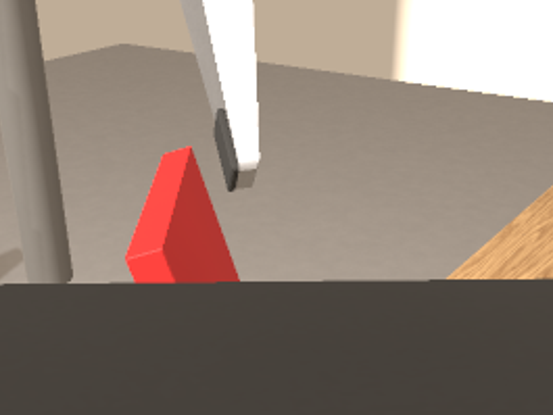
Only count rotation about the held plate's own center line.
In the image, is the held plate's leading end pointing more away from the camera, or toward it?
away
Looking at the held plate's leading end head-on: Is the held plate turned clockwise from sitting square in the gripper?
yes
